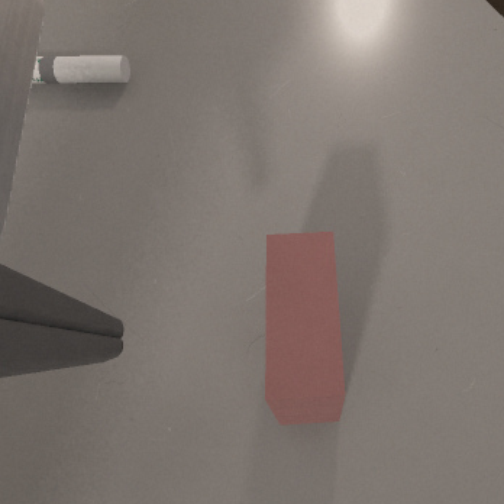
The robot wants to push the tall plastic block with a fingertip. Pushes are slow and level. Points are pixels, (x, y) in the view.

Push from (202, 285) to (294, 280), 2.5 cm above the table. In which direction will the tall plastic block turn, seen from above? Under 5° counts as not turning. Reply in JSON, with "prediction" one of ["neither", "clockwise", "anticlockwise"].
{"prediction": "clockwise"}
